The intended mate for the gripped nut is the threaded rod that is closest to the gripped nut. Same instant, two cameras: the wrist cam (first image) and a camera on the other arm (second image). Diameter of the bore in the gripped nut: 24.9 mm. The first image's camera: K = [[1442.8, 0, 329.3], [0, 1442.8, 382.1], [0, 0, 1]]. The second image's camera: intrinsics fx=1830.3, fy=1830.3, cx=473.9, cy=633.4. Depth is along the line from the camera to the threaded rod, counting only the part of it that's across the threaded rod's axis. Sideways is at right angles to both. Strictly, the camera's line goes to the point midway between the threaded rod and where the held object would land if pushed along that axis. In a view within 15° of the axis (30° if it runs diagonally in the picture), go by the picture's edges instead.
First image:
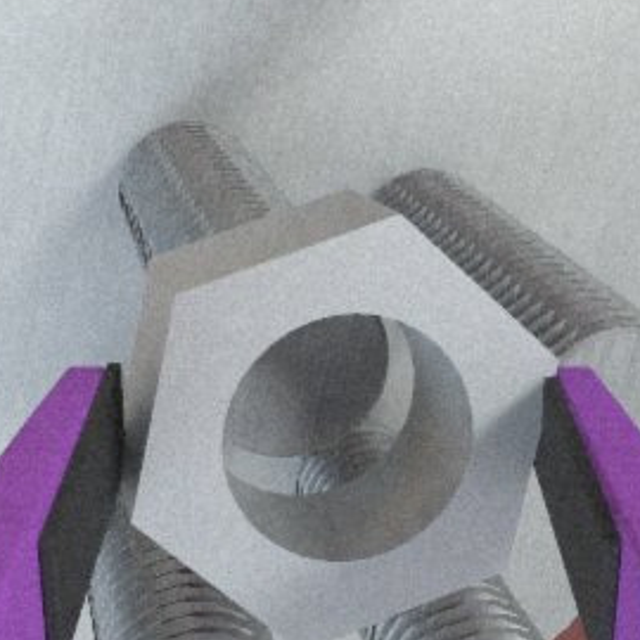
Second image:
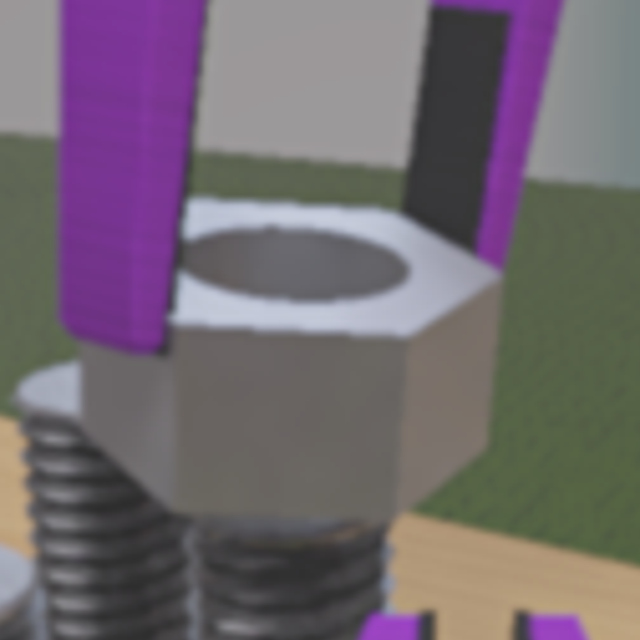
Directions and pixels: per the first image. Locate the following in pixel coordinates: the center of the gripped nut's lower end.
(304, 386)
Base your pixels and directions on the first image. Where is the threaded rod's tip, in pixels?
(292, 366)
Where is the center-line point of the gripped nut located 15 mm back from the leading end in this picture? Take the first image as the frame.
(336, 424)
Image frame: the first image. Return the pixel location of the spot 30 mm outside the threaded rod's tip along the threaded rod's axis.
(357, 476)
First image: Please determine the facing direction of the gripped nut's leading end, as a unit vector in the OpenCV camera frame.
[-0.23, -0.25, 0.94]
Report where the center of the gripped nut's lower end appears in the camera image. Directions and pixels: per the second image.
(285, 441)
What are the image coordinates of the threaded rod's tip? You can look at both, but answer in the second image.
(288, 495)
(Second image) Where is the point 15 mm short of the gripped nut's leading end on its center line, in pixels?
(291, 311)
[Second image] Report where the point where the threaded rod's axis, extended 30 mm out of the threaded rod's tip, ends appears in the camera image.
(277, 226)
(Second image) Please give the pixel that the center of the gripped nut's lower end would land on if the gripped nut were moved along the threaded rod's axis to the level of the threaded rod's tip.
(287, 495)
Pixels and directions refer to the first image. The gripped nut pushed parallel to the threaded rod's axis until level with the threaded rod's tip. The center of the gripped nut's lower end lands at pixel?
(292, 366)
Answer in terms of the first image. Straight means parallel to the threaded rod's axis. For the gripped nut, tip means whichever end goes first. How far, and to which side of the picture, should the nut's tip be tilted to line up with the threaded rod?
3° to the right
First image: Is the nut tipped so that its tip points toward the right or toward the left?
Its tip points toward the left.
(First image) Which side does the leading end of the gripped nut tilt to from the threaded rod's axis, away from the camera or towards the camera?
Away
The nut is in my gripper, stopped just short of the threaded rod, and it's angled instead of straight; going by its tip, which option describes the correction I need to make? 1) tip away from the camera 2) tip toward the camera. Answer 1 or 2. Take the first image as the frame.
2
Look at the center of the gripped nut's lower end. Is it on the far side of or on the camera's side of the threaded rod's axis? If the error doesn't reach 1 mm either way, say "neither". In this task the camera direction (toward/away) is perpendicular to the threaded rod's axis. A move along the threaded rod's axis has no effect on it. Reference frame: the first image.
neither
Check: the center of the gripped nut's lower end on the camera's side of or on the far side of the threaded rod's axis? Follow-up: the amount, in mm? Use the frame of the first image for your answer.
0 mm
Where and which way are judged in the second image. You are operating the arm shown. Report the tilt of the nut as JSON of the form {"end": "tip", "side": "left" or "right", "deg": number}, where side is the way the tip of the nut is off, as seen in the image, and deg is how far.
{"end": "tip", "side": "left", "deg": 4}
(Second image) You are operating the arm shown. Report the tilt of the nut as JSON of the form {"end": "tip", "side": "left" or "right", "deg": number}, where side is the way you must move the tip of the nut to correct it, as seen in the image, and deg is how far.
{"end": "tip", "side": "right", "deg": 4}
